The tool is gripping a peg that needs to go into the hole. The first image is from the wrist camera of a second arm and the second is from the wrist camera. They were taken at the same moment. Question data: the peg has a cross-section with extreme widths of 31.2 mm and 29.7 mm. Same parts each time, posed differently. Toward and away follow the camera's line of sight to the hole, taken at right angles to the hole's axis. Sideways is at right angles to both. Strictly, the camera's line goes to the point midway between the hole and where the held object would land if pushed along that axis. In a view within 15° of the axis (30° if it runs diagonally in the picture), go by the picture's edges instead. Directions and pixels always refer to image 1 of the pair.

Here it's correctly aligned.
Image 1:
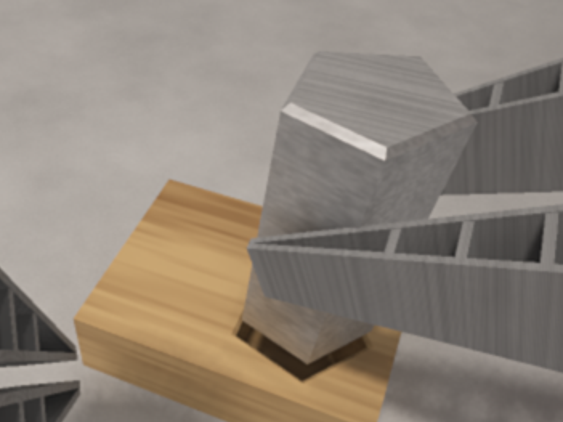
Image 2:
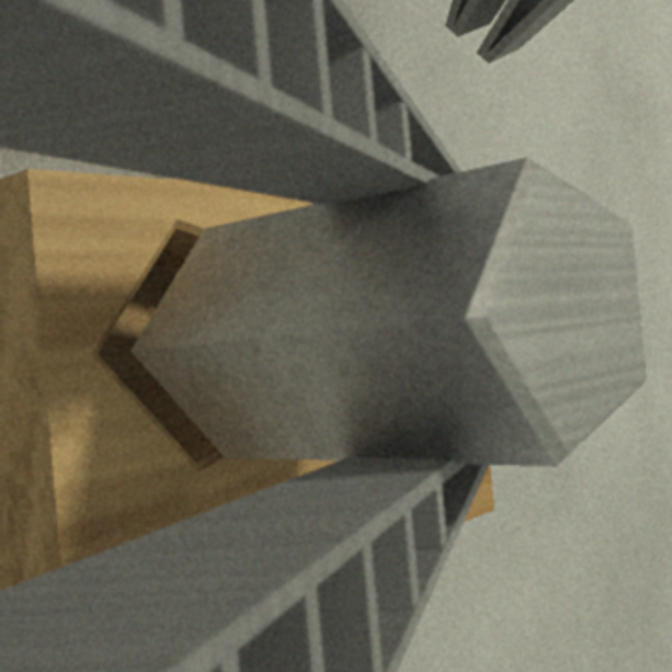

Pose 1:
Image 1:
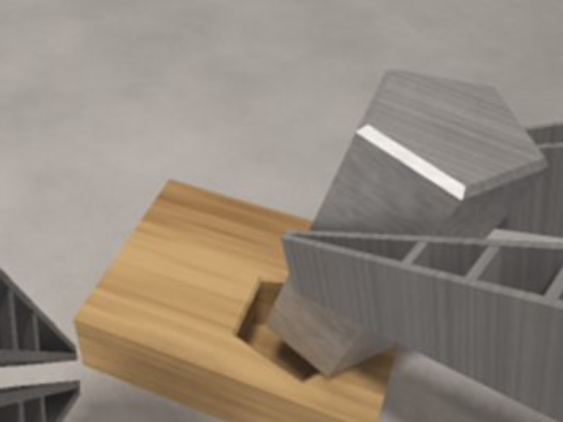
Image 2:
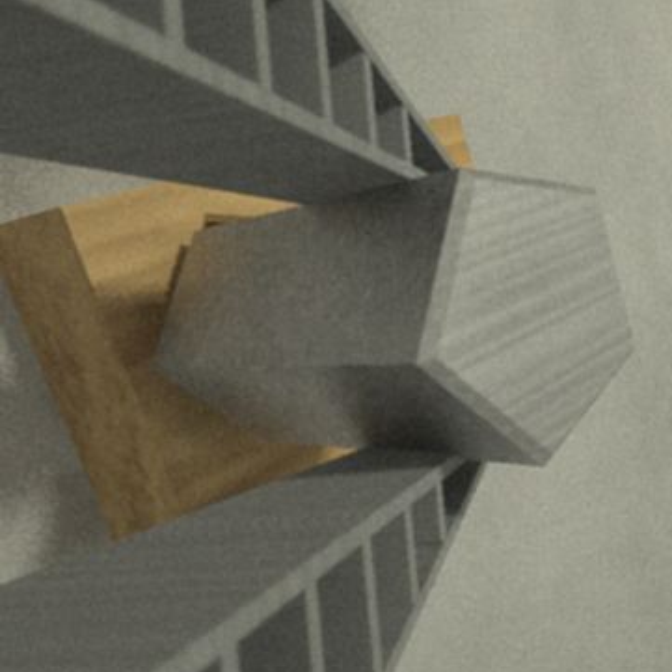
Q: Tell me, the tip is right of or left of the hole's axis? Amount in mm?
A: right, 5.7 mm
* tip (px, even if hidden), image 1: [325, 322]
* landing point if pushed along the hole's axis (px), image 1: [322, 329]

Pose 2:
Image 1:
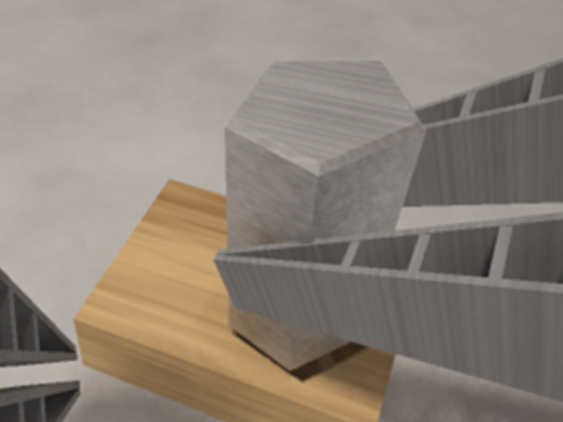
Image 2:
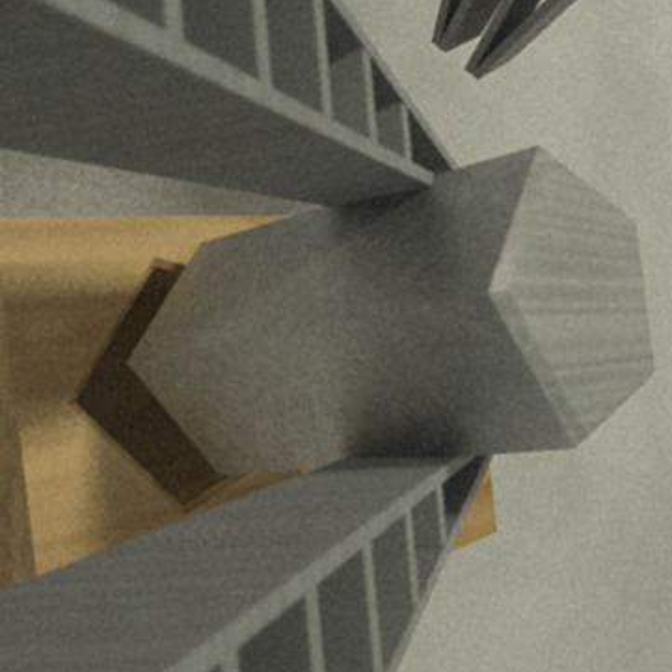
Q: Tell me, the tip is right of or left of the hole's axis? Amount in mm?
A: left, 2.0 mm
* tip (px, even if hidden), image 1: [294, 317]
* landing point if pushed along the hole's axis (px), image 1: [290, 328]

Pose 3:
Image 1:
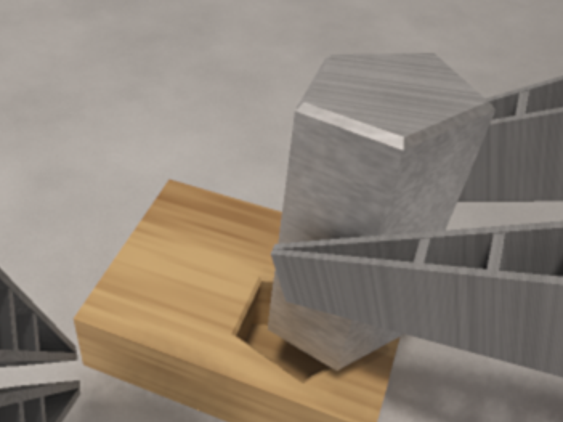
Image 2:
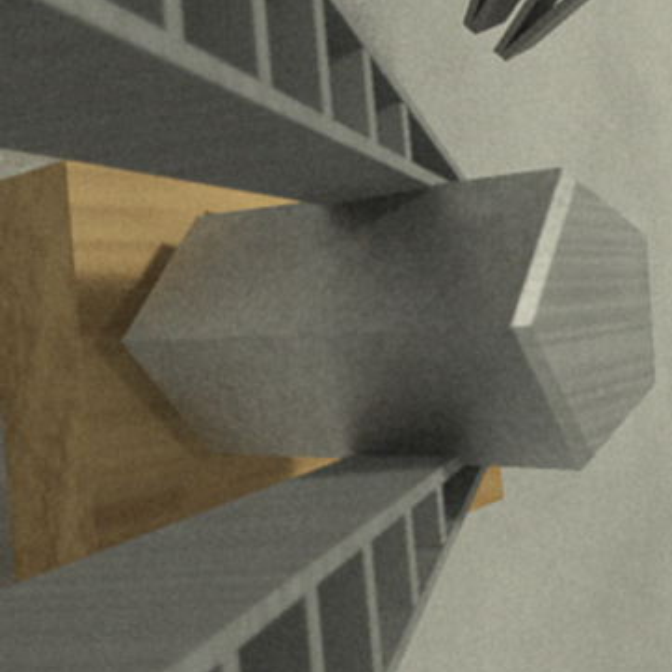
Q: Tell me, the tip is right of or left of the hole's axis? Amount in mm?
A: right, 6.7 mm
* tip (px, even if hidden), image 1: [331, 320]
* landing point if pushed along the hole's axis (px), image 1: [326, 331]

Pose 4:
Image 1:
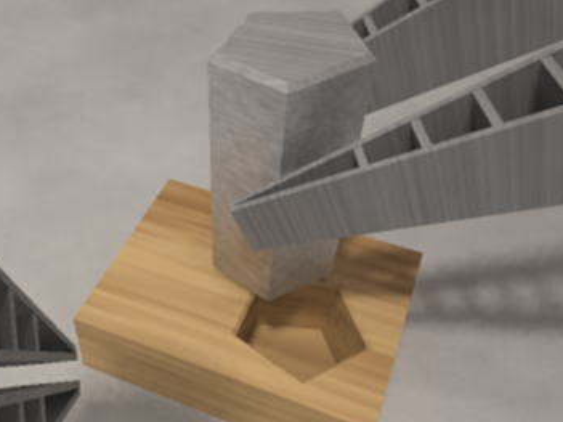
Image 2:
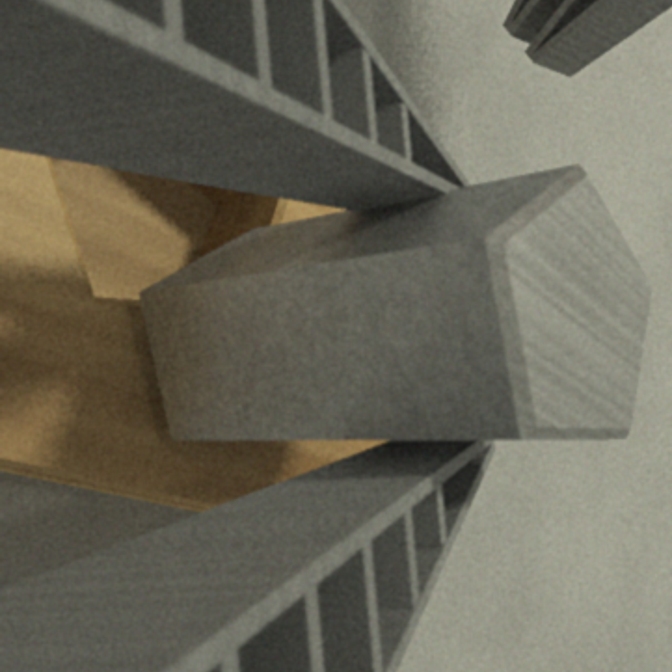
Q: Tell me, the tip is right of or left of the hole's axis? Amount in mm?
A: left, 11.7 mm
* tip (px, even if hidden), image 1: [271, 259]
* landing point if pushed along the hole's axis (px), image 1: [270, 263]
